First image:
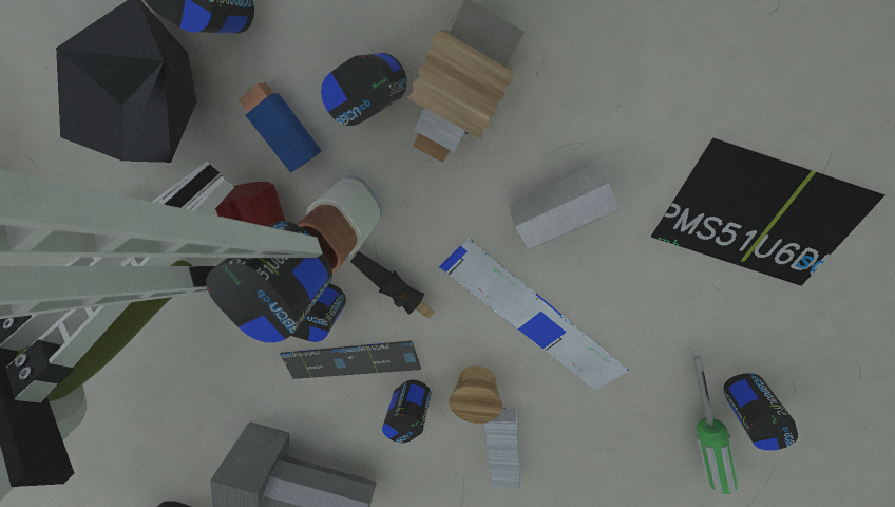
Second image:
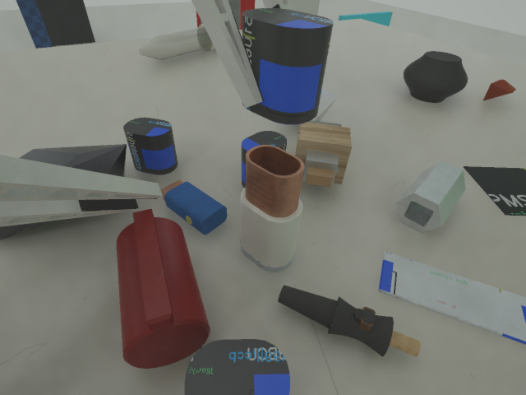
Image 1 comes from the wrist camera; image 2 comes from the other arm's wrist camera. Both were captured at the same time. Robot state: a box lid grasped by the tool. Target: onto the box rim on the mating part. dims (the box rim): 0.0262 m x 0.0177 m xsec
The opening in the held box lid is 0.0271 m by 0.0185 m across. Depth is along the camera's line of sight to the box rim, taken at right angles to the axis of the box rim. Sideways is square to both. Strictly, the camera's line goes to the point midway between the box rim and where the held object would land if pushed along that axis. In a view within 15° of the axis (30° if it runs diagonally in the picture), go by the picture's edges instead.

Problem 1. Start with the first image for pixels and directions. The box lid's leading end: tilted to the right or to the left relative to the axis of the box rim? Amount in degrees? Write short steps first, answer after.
Leading end at (296, 257)
30 mm back along its center line: (253, 302)
If it were straight, that would be at (253, 302)
The difference has a component of 0.1 px to the left
At about 3.28 px/mm, that's 0.1 / 3.28 = 0.0 mm
Its rear end leans asin(0.0 / 30) = 0° that way
Final answer: 0°
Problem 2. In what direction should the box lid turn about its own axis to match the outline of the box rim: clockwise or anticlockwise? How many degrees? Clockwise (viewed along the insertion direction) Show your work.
Across its leading end, its midline runs from (269, 224) to (321, 288)
Matched to the box rim, that would run from (269, 224) to (321, 288)
So it's rolled about 0°
Final answer: 0°
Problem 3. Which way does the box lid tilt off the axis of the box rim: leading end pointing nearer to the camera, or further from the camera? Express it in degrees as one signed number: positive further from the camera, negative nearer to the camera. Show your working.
Leading end at (296, 257)
30 mm back along its center line: (253, 302)
If it were straight, that would be at (253, 302)
The difference has a component of 0.3 px further from the camera
At about 2.26 px/mm, that's 0.3 / 2.26 = 0.1 mm
Its rear end leans asin(0.1 / 30) = 0° that way
Final answer: 0
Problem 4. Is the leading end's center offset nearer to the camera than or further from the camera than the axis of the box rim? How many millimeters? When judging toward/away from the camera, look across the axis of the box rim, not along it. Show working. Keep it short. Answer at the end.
The first image: leading end at (296, 257), box rim at (314, 250)
The second image: leading end at (279, 107), box rim at (274, 160)
Let g be the gap along the axis, d the offset away from the first image's camera, and s the offset to the right in the first image
s ≈ -3.0 mm
In the first image it looks 6.6 mm out along the axis: 0.61 g + 0.79 d + 0.01 s = 6.6
In the second image it looks 20.9 mm out along the axis: 0.83 g - 0.51 d - 0.22 s = 20.9
Solving: g = 20.0 mm, d = -7.1 mm
Final answer: Nearer, 7.1 mm
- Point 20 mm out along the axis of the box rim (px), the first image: (293, 273)
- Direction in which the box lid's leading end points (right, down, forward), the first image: [0.14, -0.49, 0.86]
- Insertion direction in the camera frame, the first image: [0.14, -0.49, 0.86]
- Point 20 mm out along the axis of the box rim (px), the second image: (278, 115)
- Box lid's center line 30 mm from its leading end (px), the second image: (286, 20)
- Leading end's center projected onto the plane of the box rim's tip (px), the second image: (275, 150)
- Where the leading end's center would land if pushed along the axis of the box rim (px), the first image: (318, 235)
